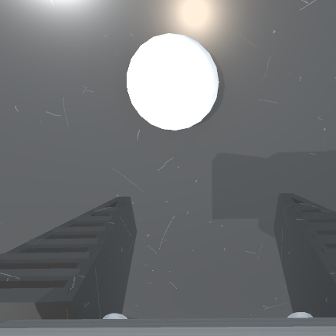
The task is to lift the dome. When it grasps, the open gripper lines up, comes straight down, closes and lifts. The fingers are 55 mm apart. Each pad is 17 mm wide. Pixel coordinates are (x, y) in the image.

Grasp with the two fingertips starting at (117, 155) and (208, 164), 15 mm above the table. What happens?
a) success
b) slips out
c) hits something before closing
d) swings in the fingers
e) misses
e
